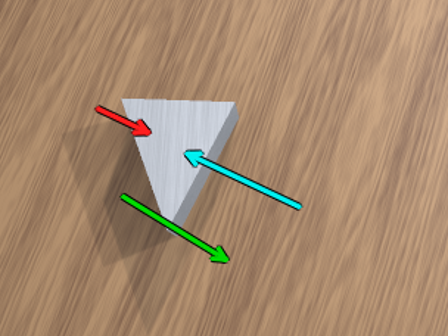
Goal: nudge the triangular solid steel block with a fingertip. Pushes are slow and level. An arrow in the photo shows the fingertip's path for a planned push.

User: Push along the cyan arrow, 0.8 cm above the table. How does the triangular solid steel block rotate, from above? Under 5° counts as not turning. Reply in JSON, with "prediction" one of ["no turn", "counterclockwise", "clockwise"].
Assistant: {"prediction": "no turn"}
